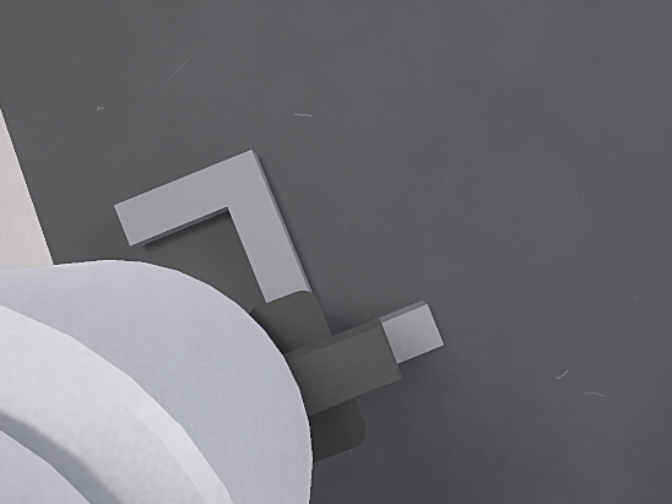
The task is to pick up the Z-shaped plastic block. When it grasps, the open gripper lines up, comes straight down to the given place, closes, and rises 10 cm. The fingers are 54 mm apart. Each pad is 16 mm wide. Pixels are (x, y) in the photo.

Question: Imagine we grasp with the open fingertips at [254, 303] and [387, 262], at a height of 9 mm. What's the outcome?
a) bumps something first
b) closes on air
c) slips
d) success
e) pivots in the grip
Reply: d
